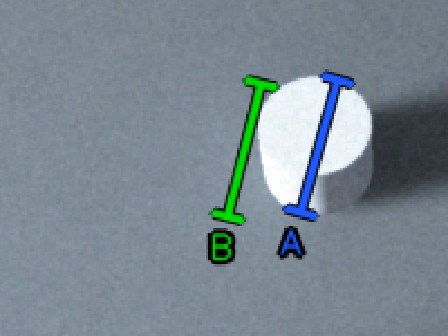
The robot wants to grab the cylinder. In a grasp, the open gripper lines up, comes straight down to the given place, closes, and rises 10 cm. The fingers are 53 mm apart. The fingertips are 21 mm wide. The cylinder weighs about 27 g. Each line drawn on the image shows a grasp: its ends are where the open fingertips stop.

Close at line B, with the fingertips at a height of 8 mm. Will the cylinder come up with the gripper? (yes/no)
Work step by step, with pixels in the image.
Open fingertips: [227, 216] and [261, 83]
Way in: clear.
The fingers overlap it by 19 mm from their tips.
They only catch its edge, so the first finger pushes it aside.
Answer: no
